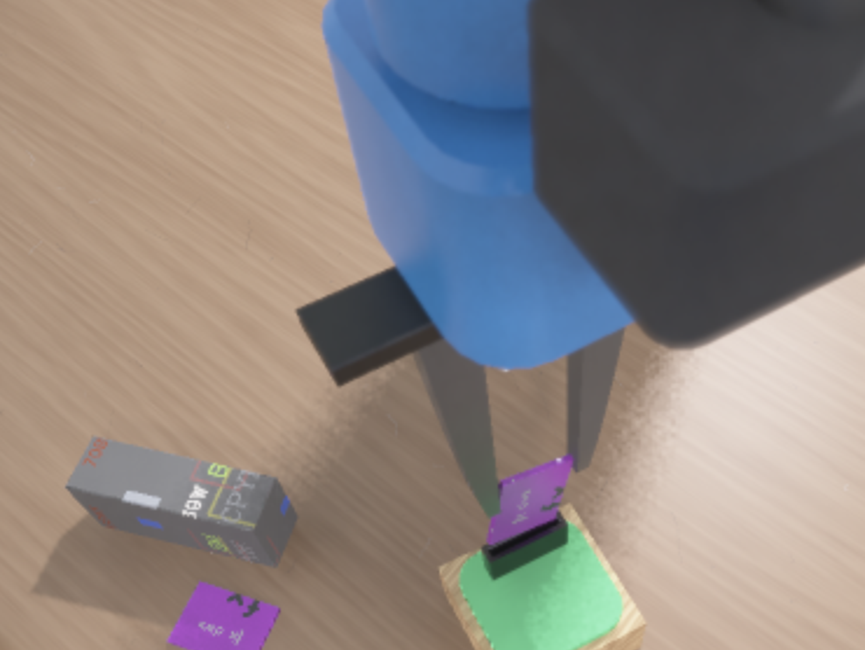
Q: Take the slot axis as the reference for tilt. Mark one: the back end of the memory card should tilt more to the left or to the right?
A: left
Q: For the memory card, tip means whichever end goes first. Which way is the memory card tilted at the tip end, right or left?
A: Left
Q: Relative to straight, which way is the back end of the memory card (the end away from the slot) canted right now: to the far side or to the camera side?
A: Far side
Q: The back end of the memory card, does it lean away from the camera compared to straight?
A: Yes
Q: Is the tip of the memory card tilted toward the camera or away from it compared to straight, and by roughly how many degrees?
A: Toward the camera, 6°
